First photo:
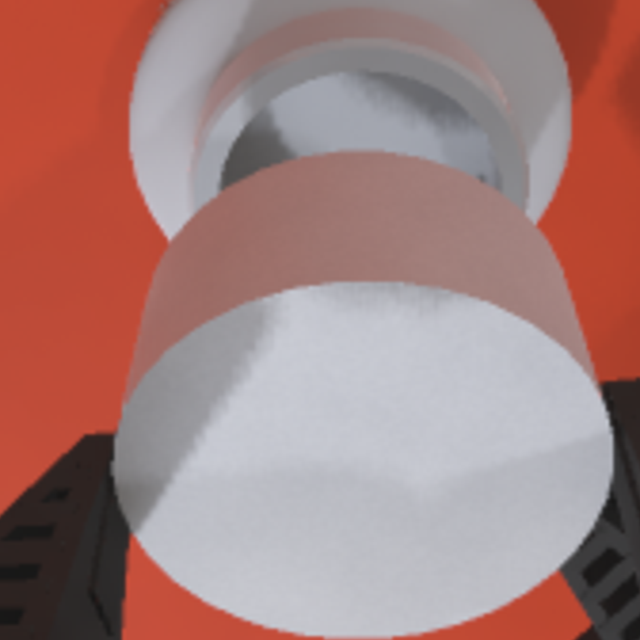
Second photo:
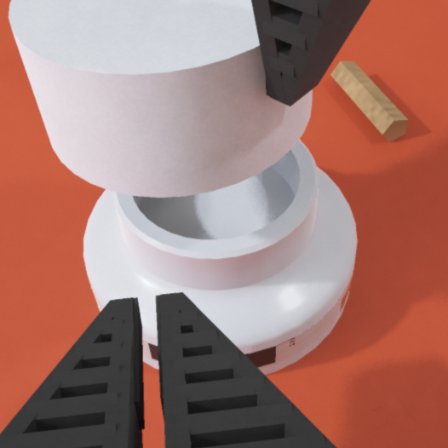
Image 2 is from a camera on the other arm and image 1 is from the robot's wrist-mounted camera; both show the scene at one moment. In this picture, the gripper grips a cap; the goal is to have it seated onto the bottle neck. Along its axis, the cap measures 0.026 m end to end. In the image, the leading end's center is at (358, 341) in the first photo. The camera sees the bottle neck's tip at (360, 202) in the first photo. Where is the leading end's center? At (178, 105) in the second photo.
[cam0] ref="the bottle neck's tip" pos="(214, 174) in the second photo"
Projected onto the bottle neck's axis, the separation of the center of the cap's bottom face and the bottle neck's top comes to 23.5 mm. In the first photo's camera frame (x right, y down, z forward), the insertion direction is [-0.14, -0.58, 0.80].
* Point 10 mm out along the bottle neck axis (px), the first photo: (365, 239)
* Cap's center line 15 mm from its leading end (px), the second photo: (169, 42)

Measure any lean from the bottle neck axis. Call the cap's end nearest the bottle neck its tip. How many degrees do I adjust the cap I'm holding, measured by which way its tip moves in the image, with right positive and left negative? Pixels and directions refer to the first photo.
-2°

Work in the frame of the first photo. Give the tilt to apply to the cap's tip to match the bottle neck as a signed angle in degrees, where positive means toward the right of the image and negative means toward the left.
-2°

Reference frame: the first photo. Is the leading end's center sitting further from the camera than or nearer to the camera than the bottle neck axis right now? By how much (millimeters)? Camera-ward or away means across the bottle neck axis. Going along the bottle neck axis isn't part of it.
7 mm further

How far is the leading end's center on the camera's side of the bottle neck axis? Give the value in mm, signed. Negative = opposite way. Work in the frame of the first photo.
-7
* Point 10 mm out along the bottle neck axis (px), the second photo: (212, 143)
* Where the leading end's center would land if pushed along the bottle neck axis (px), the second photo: (188, 184)
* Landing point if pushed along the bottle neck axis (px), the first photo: (348, 242)

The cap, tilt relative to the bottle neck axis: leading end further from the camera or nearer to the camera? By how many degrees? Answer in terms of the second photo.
2 degrees nearer

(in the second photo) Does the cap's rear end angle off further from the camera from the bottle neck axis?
Yes
